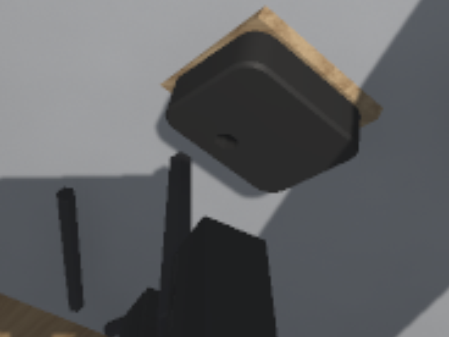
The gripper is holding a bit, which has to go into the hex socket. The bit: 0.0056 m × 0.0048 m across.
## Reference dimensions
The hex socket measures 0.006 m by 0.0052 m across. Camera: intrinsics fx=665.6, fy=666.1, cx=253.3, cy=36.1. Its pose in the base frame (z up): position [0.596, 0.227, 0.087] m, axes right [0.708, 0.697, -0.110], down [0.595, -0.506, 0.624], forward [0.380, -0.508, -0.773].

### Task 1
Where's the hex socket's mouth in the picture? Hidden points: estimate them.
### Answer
[226, 141]

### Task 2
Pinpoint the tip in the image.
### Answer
[180, 162]

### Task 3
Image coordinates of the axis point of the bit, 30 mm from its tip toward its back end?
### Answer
[178, 220]

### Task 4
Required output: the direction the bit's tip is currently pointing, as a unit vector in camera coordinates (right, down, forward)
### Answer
[-0.09, -0.18, 0.98]

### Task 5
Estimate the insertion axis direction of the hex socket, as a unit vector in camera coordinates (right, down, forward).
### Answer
[0.16, -0.66, 0.74]

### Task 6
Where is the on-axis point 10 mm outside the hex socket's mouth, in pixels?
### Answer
[218, 176]

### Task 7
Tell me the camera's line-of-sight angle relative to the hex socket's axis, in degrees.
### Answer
52°

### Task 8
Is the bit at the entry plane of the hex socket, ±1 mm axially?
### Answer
No

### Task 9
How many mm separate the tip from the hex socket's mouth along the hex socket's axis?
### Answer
5.5 mm

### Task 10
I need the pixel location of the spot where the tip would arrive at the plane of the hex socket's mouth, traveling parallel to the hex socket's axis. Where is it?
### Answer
[186, 143]

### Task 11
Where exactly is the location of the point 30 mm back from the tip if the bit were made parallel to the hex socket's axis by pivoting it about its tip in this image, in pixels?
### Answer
[144, 282]

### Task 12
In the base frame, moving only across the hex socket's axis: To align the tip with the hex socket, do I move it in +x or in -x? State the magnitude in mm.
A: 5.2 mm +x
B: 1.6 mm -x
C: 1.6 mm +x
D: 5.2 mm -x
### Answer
A

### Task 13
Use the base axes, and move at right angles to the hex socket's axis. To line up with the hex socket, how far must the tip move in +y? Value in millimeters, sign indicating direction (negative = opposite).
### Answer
+9.0

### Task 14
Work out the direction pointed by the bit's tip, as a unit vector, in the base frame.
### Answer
[0.20, -0.47, -0.86]

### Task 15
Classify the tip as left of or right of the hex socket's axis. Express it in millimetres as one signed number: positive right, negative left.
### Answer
-9.2

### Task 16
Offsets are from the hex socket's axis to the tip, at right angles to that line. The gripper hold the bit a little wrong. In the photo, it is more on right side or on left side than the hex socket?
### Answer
Left side

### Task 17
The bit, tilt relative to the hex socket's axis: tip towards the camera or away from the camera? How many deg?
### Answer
Away, 34°

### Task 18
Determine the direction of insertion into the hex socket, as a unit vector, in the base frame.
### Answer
[0.00, 0.07, -1.00]

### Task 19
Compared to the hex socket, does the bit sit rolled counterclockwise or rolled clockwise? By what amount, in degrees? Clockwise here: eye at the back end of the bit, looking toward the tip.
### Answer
Can't tell exactly from this view: somewhere between 3° clockwise and 35° counterclockwise. A closer look or another angle would help.

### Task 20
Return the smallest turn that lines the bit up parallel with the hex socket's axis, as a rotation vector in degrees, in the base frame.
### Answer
[32, 12, 1]

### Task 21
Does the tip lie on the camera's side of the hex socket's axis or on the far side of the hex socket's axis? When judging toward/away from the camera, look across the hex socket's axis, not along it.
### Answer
Far side
